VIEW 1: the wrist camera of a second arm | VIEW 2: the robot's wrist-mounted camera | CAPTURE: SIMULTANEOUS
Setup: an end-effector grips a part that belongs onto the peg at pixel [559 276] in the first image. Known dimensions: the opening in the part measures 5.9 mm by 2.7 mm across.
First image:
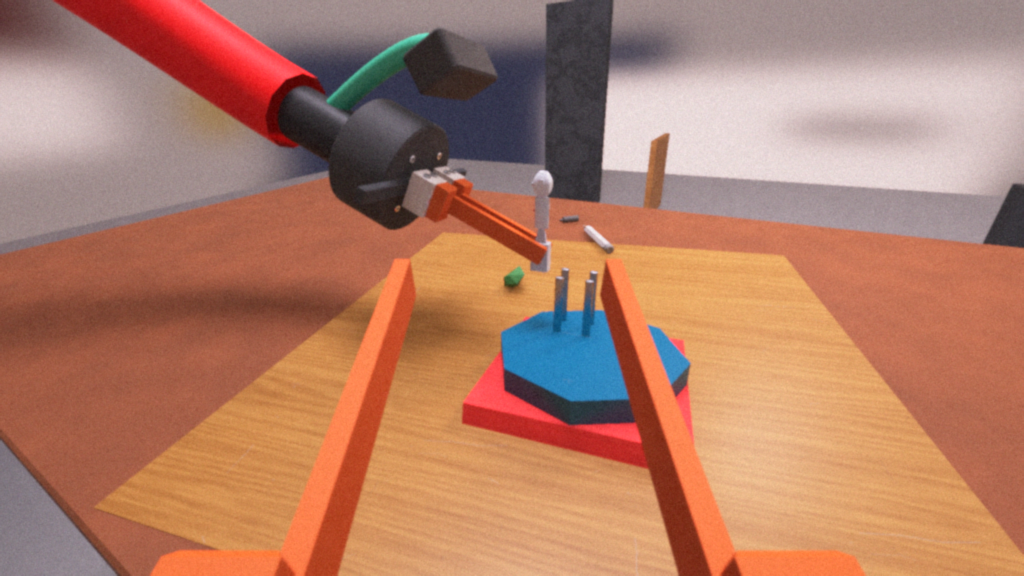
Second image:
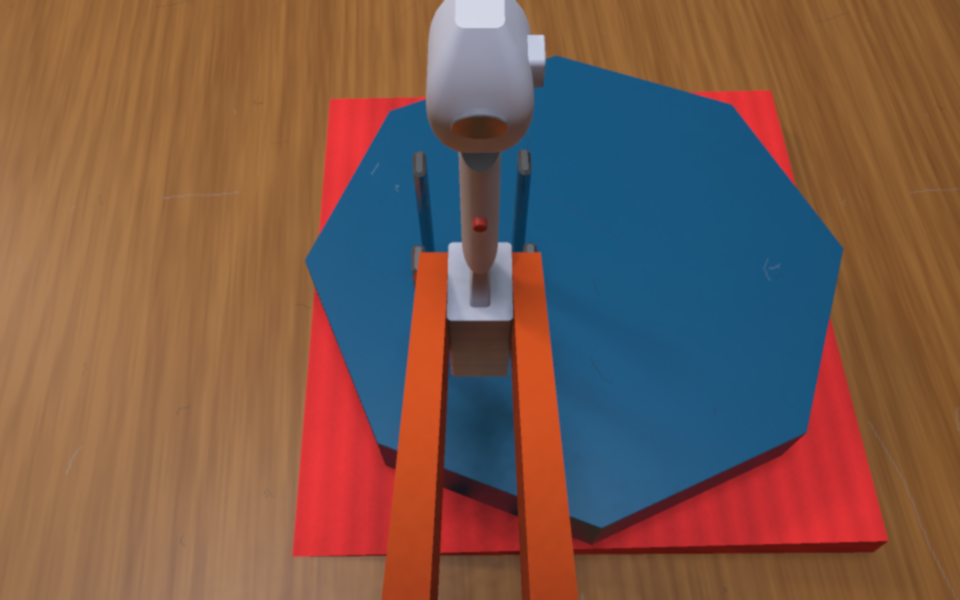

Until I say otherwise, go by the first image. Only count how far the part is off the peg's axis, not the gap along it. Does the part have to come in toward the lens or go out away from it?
in

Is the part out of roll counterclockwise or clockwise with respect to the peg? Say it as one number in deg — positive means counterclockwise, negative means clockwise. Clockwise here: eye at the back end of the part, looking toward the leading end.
-1

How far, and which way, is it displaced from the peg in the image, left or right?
13 mm left

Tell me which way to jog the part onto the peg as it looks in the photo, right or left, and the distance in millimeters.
Right, 13 millimeters
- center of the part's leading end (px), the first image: (540, 270)
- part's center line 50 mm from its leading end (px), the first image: (542, 194)
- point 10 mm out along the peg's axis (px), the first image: (560, 261)
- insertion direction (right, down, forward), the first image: [0.00, 0.94, 0.35]
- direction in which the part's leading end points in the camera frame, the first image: [0.00, 0.94, 0.35]
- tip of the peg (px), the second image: (531, 255)
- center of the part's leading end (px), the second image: (480, 341)
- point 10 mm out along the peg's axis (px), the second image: (534, 220)
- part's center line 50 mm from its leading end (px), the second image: (480, 119)
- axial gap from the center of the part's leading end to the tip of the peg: 0 mm
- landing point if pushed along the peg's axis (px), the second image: (480, 341)
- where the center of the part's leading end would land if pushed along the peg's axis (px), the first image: (540, 270)
